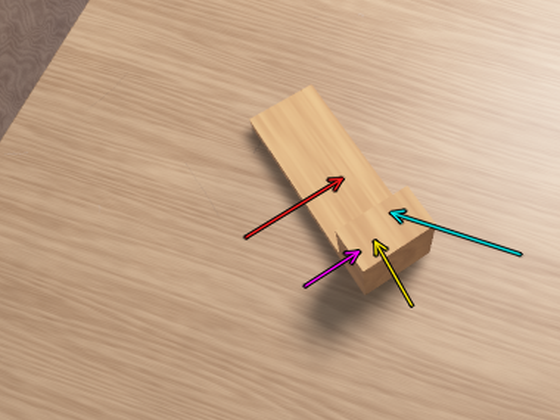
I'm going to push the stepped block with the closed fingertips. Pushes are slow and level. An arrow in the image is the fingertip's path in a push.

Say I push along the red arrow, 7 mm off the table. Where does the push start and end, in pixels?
From (245, 237) to (341, 178)

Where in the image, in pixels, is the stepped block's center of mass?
(356, 206)

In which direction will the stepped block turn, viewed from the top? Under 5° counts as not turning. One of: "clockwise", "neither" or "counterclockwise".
clockwise
